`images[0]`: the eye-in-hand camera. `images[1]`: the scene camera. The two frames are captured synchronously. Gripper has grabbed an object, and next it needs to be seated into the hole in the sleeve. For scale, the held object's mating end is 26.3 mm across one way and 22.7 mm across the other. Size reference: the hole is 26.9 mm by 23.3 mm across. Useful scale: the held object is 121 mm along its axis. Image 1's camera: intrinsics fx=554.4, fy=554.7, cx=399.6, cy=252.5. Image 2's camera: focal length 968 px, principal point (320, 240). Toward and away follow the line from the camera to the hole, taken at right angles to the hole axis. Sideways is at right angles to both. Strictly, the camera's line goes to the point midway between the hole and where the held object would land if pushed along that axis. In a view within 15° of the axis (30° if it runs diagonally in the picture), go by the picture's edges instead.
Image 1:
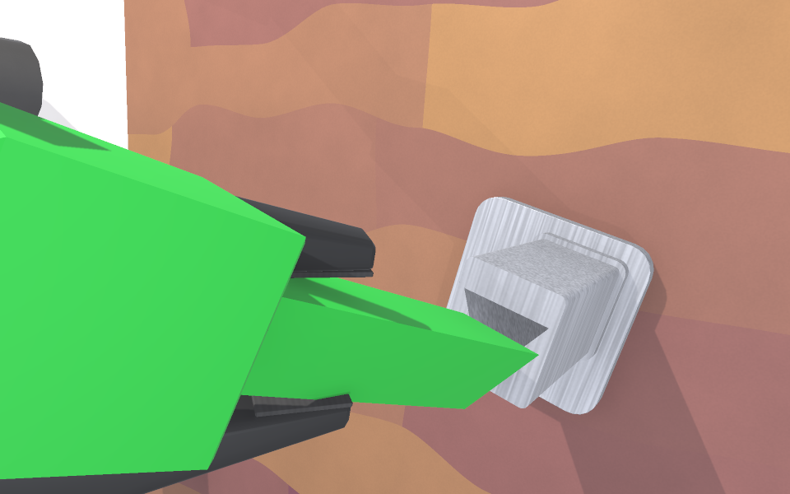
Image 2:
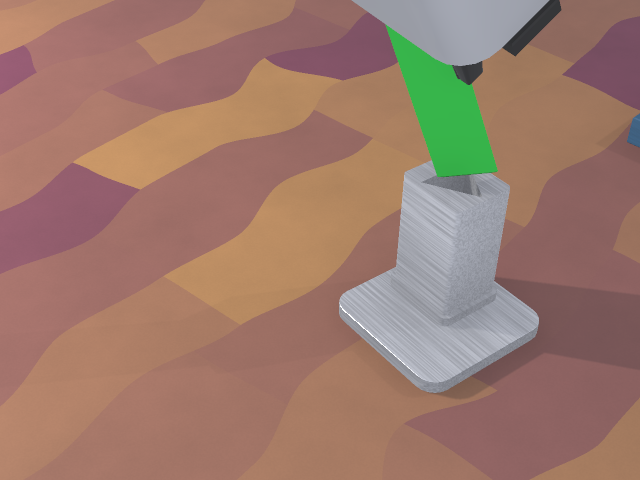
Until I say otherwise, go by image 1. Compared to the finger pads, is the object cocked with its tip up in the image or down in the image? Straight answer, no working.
down
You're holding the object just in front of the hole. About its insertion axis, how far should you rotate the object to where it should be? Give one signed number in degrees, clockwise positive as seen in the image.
+1.9°
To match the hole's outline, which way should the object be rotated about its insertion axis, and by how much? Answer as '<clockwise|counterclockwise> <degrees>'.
clockwise 1.9
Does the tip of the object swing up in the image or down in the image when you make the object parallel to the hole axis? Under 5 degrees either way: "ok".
up
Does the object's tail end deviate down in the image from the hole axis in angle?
no
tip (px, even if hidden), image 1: (489, 358)
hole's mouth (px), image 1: (496, 331)
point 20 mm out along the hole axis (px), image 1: (462, 349)
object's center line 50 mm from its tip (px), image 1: (359, 334)
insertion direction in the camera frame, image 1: [0.57, -0.11, 0.82]
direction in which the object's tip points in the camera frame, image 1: [0.65, 0.24, 0.72]
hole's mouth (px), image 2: (456, 180)
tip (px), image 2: (472, 166)
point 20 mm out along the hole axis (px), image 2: (462, 140)
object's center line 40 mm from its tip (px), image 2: (446, 83)
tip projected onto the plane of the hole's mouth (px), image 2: (470, 182)
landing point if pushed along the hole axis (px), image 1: (502, 351)
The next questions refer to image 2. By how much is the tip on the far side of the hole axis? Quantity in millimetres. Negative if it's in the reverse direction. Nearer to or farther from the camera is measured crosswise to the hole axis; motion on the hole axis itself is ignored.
-0.3
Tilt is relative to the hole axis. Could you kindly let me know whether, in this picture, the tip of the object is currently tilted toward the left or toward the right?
The tip is tilted toward the right.
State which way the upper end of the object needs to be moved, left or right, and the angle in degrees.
Right, 21.5 degrees
